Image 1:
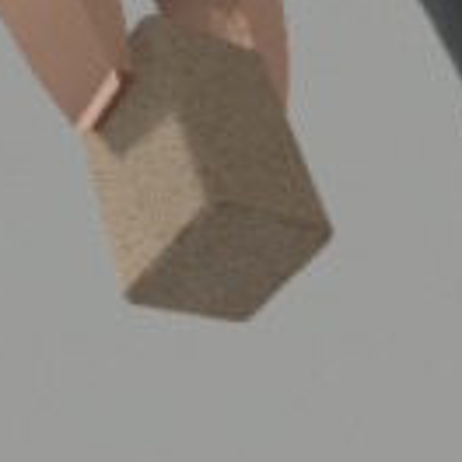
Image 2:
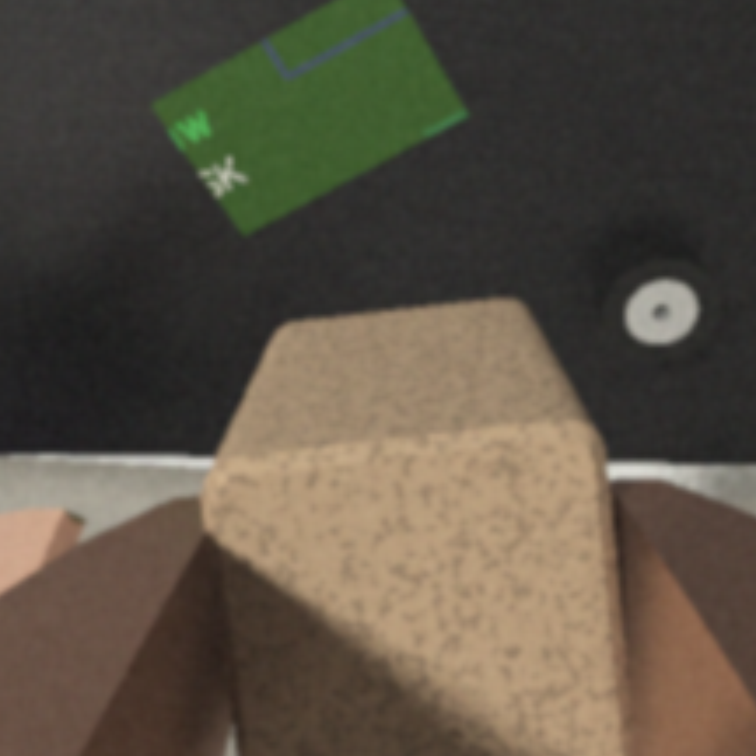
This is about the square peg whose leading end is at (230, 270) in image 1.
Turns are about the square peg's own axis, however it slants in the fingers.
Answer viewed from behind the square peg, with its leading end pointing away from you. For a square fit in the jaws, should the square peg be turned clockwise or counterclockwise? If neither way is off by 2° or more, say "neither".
clockwise
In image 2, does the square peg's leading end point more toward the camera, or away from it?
away
